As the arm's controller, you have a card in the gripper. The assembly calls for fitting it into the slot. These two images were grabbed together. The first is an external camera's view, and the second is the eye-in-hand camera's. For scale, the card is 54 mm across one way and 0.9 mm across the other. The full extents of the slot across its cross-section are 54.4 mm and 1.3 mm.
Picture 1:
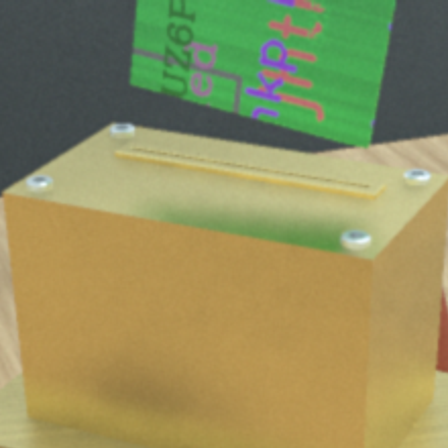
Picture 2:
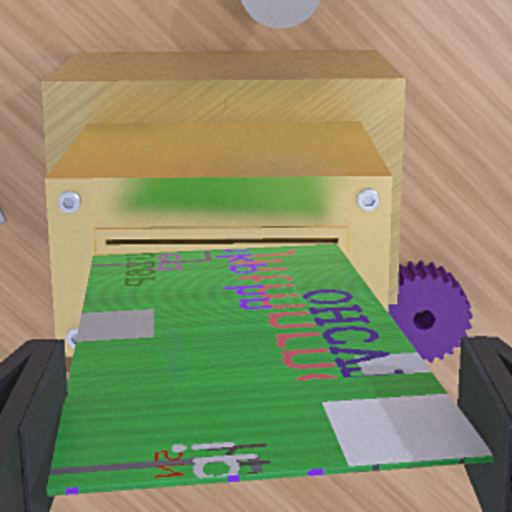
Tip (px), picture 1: (246, 115)
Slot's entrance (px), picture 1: (246, 166)
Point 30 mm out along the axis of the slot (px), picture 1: (245, 19)
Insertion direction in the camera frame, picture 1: [0.01, 0.83, 0.55]
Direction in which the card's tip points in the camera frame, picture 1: [-0.13, 0.84, 0.53]
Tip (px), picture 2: (216, 251)
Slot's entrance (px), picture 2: (221, 241)
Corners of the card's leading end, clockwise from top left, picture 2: (99, 254), (330, 243), (330, 247), (99, 258)
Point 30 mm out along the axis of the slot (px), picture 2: (217, 299)
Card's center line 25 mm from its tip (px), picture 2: (227, 292)
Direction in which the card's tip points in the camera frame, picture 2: [-0.11, -0.15, 0.98]
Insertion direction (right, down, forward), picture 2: [0.01, -0.23, 0.97]
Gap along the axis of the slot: 10.1 mm
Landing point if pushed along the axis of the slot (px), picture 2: (218, 234)
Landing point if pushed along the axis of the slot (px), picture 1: (246, 162)
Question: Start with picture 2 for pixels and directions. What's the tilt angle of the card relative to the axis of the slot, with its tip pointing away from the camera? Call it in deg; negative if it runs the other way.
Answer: 5
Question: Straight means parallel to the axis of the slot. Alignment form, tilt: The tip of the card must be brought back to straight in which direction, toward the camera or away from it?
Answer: The tip must be brought back 5° toward the camera.
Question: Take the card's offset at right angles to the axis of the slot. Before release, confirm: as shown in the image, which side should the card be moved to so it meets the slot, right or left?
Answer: Right
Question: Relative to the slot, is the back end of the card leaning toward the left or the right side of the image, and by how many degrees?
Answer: Toward the right side, 6 degrees
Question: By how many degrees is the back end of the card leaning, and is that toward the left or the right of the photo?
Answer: 6°, toward the right.
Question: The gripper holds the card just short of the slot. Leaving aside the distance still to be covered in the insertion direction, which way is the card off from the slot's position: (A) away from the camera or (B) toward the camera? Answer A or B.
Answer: B
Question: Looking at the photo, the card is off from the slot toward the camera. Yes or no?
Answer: Yes
